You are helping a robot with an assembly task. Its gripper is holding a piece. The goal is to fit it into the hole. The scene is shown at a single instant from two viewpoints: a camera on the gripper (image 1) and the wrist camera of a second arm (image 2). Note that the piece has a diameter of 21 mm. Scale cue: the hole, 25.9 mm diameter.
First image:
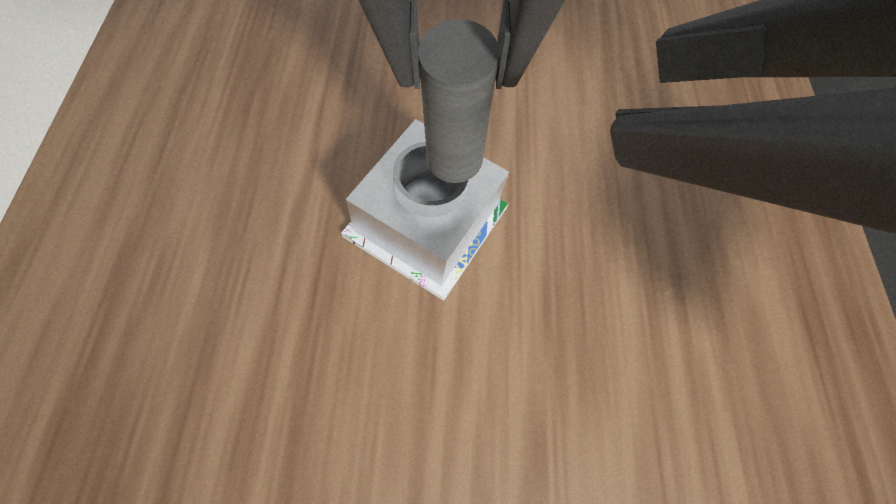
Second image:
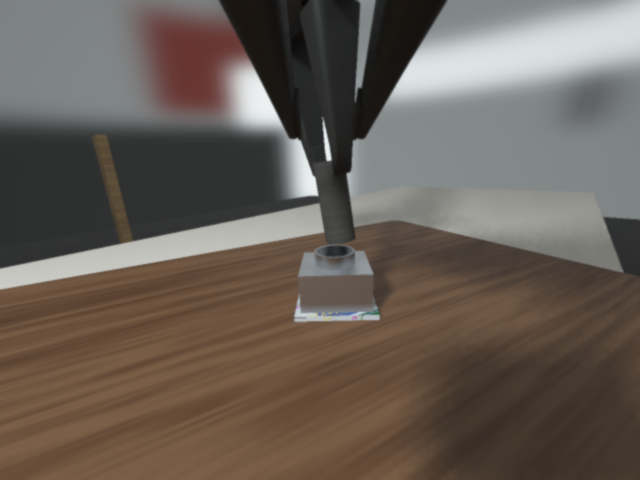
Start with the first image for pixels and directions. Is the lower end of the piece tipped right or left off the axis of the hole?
Right

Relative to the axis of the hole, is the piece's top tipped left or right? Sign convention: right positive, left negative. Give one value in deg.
-4

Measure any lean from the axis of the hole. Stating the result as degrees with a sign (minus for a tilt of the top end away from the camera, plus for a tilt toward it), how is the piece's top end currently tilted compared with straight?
+6°

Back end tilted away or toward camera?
toward
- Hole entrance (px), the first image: (431, 172)
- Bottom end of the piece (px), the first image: (454, 157)
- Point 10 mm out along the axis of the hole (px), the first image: (432, 157)
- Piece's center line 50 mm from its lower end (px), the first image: (458, 61)
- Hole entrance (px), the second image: (334, 250)
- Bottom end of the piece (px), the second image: (340, 239)
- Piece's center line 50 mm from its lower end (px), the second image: (329, 166)
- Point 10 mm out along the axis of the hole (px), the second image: (334, 237)
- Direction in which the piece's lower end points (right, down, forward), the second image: [0.17, 0.95, 0.27]
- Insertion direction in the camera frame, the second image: [0.04, 0.96, 0.28]
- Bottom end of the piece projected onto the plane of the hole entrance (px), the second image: (340, 253)
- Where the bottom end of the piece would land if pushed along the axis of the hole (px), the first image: (452, 173)
